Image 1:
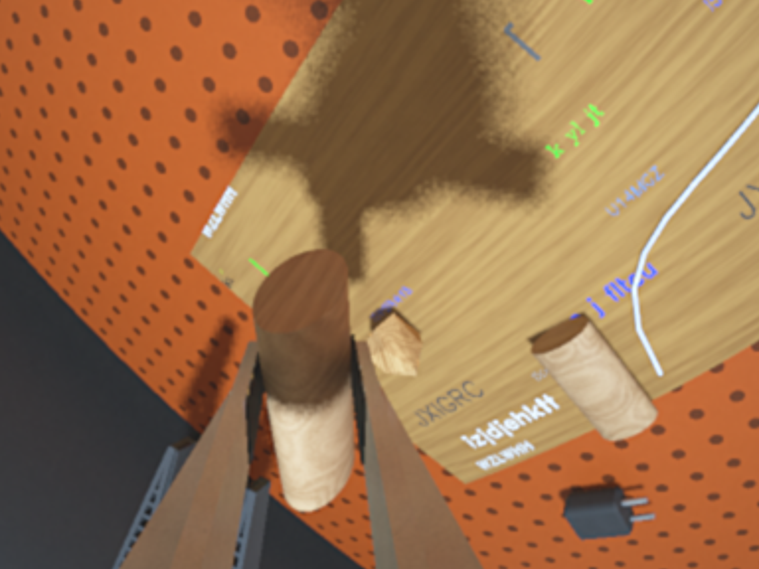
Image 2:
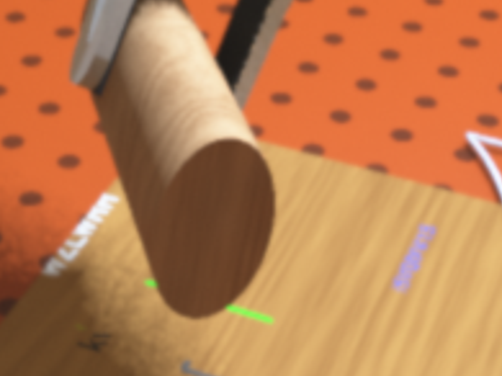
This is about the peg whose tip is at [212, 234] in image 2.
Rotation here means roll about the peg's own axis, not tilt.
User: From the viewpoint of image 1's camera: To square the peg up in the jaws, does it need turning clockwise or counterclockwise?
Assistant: Counterclockwise
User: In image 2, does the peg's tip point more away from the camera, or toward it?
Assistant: Toward
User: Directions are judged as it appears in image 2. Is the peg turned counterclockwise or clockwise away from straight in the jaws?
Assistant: Counterclockwise
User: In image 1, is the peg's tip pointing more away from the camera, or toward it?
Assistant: Away
